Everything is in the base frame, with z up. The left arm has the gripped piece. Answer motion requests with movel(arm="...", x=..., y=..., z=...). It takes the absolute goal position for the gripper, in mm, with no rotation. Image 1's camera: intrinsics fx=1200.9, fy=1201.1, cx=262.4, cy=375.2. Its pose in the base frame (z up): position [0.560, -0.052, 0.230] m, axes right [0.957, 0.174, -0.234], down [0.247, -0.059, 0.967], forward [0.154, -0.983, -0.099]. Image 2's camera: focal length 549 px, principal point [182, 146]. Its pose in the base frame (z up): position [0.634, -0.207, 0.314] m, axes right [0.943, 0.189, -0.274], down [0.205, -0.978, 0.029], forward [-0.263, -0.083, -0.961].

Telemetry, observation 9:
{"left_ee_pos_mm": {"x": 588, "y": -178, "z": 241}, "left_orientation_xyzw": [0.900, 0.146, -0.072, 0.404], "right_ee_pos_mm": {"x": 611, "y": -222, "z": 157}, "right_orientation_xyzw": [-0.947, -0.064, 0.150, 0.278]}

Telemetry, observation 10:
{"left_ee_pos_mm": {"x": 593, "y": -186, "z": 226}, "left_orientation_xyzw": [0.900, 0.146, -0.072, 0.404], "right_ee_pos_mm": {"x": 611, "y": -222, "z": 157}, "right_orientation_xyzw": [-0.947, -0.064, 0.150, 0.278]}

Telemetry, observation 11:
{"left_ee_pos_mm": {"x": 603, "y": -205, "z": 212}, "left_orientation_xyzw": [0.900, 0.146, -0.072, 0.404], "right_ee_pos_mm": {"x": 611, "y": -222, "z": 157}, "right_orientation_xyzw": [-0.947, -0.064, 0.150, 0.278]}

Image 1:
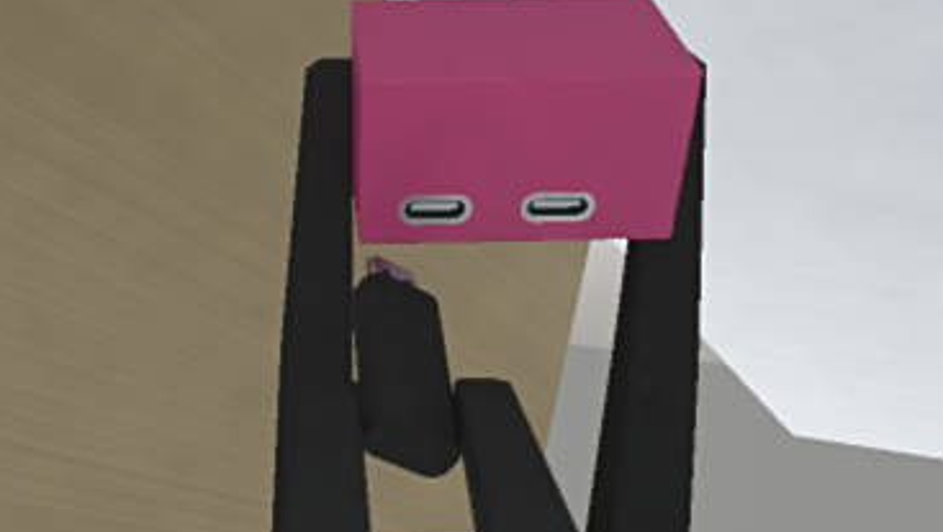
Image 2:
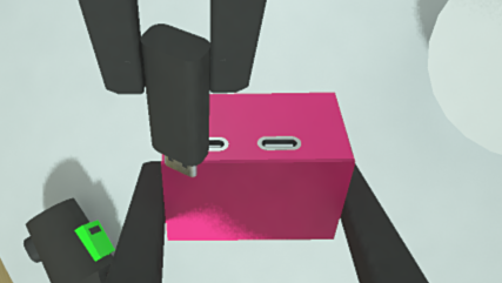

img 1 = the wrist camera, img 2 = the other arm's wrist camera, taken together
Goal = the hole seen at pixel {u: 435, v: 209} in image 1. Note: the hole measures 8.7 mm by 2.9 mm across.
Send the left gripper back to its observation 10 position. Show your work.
Now at {"x": 603, "y": -205, "z": 212}
Move by {"x": -10, "y": 19, "z": 14}
x: 603 - 10 = 593
y: -205 + 19 = -186
z: 212 + 14 = 226
So: movel(arm="left", x=593, y=-186, z=226)
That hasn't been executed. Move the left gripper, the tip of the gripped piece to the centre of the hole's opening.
movel(arm="left", x=606, y=-199, z=203)
